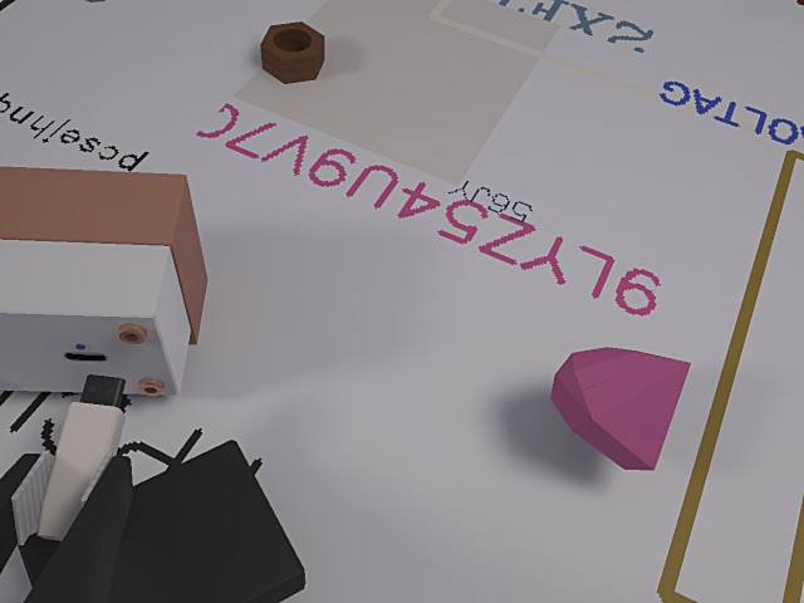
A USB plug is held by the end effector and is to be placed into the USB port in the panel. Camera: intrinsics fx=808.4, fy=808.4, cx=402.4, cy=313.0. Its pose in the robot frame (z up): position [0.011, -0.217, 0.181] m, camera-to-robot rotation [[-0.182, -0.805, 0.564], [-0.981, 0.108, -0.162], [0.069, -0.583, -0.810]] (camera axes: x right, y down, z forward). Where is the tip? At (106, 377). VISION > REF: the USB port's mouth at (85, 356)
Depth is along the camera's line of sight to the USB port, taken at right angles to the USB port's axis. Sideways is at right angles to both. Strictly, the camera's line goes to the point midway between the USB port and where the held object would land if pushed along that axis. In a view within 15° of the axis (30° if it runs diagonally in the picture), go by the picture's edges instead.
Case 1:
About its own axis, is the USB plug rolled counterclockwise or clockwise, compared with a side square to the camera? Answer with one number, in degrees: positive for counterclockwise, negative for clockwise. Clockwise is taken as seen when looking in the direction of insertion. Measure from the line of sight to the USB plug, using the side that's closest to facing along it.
19.1
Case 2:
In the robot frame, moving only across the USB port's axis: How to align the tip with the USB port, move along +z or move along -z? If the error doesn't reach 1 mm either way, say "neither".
-z
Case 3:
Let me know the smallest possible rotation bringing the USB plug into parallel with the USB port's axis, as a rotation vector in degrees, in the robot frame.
[2, 12, 6]
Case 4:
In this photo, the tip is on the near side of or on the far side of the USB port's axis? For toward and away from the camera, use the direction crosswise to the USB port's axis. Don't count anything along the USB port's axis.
Near side
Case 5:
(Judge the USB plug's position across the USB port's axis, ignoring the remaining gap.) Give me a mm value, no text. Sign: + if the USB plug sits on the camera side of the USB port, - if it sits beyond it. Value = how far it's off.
6
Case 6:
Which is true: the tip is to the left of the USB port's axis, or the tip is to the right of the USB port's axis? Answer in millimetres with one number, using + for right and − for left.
5
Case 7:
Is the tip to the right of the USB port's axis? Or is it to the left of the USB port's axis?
Right
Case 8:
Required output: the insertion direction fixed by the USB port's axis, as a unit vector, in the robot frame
[0.98, -0.18, 0.00]
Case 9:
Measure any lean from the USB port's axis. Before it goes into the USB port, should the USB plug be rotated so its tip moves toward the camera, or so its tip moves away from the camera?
It should be rotated so its tip moves away from the camera.
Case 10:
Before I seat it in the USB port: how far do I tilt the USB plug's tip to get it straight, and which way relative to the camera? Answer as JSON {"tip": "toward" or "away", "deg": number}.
{"tip": "away", "deg": 13.3}
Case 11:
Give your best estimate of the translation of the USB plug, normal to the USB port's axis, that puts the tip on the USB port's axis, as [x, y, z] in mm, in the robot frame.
[1.2, 6.8, -3.5]
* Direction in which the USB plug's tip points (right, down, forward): [0.10, -0.91, 0.40]
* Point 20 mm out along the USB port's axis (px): (64, 437)
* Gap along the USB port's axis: 7 mm
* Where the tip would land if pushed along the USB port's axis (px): (113, 349)
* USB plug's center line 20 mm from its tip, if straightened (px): (86, 462)
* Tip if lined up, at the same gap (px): (78, 385)
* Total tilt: 13.3°
